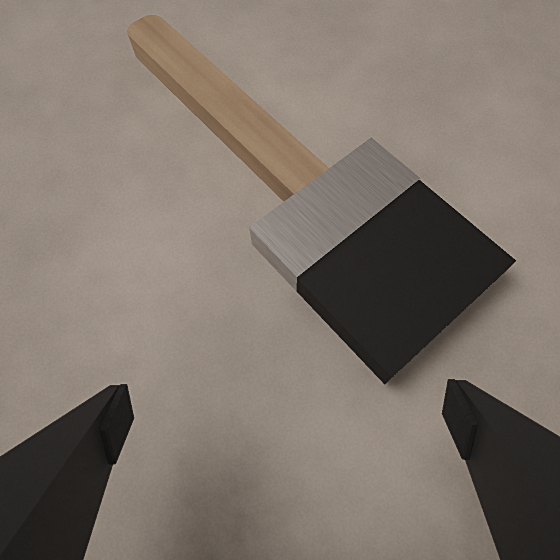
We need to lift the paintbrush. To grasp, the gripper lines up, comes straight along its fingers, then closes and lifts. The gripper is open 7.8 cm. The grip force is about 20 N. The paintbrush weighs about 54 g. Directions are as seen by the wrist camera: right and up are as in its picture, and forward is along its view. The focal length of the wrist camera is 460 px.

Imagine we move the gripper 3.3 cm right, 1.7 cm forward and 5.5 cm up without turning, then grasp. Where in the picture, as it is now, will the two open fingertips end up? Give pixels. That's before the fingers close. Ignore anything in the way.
[264, 194] and [536, 188]

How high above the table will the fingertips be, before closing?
4.5 cm

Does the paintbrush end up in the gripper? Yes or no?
No

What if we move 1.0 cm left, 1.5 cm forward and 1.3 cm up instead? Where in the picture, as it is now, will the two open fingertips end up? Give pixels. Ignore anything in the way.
[114, 340] and [390, 335]
